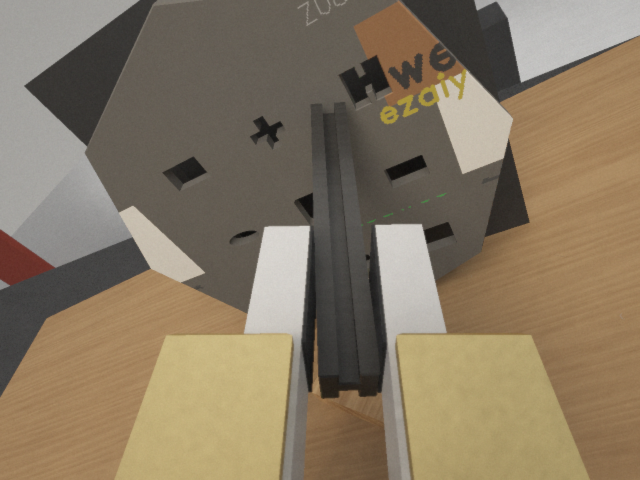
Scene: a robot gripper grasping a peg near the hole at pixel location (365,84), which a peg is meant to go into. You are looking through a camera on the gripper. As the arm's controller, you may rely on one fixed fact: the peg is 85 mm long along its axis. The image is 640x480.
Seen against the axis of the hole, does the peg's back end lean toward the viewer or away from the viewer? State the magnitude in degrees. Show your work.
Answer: If it were straight, the peg would be seen about 27° from end-on
It's seen about 33° from end-on
Its back end leans 33 - 27 = 6° away from the viewer, so its tip points toward the viewer
Final answer: 6 deg away

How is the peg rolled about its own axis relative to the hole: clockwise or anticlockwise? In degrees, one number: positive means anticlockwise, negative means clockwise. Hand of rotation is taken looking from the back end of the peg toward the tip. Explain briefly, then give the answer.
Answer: Across its tip, its midline runs from [311, 118] to [345, 116]
Matched to the hole, that would run from [313, 124] to [343, 110]
So it's rolled about 26° clockwise
Final answer: -26

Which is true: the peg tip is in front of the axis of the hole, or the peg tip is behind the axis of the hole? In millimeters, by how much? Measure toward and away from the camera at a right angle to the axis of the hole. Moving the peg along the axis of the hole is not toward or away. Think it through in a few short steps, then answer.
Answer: Tip at [328, 117], hole at [365, 84]
Gap along the axis ≈ 1.0 mm
Pushed straight in, it lands at [328, 116]
Its miss has a component of 29.5 px away from the viewer
Scale that way ≈ 3.13 px/mm
Offset = 29.5 / 3.13 = 9.4 mm
Final answer: 9.4 mm behind

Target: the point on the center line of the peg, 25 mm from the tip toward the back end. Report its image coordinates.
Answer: [332, 168]

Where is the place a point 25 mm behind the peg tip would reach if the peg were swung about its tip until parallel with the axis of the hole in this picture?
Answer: [327, 160]

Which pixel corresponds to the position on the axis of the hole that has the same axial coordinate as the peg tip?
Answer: [366, 85]
